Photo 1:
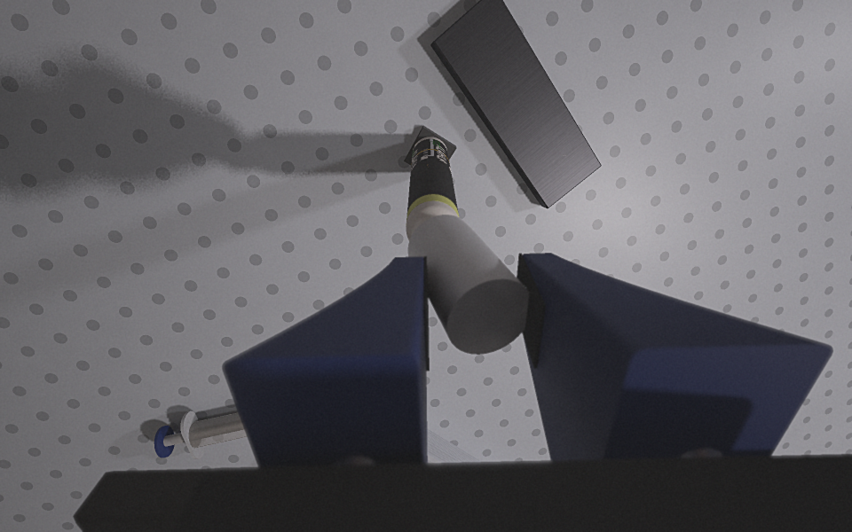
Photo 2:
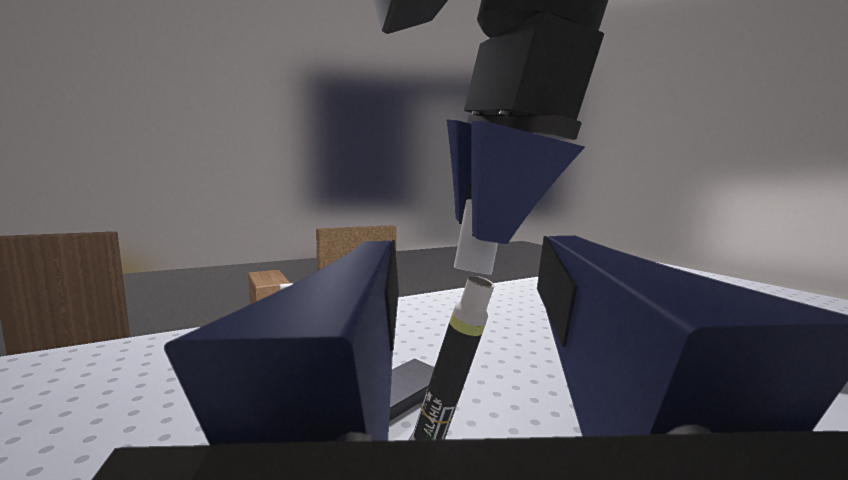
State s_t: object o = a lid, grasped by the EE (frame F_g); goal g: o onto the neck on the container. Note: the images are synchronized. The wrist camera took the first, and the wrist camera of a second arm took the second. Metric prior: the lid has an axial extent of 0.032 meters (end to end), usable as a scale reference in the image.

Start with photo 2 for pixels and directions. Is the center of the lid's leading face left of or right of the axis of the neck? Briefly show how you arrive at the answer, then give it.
Leading end at (472, 270), neck at (481, 281)
Gap along the axis ≈ 3.7 mm
Pushed straight on, it lands at (470, 278)
Its miss has a component of 11.7 px left
Scale that way ≈ 2.16 px/mm
Offset = 11.7 / 2.16 = 5.4 mm
=> Left
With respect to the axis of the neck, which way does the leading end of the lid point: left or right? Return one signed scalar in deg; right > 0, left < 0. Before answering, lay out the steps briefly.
Leading end at (472, 270)
10 mm back along its center line: (476, 249)
If it were straight, that would be at (479, 250)
The difference has a component of 2.9 px left
At about 2.19 px/mm, that's 2.9 / 2.19 = 1.3 mm
Its back end leans asin(1.3 / 10) = 7° that way, so its leading end points right
=> +7
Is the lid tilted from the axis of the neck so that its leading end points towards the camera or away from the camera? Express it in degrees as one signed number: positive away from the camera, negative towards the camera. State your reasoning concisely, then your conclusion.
Leading end at (472, 270)
10 mm back along its center line: (476, 249)
If it were straight, that would be at (479, 250)
The difference has a component of 1.2 px away from the camera
At about 0.5 px/mm, that's 1.2 / 0.5 = 2.4 mm
Its back end leans asin(2.4 / 10) = 14° that way, so its leading end points towards the camera
=> -14
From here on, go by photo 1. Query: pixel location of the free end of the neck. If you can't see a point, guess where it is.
(434, 256)
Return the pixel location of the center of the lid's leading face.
(441, 246)
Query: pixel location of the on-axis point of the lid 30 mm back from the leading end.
(487, 313)
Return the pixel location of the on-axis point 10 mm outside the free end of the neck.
(435, 276)
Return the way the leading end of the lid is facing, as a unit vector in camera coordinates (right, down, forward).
[-0.27, -0.48, 0.83]
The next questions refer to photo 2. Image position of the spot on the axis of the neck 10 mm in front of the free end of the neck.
(488, 261)
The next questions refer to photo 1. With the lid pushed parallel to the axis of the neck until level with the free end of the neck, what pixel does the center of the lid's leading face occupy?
(440, 239)
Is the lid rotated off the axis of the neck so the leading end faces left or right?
Left
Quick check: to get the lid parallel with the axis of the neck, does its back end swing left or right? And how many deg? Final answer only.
Left, 16°
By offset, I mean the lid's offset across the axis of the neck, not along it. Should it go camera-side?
No.
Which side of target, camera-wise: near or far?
Near.
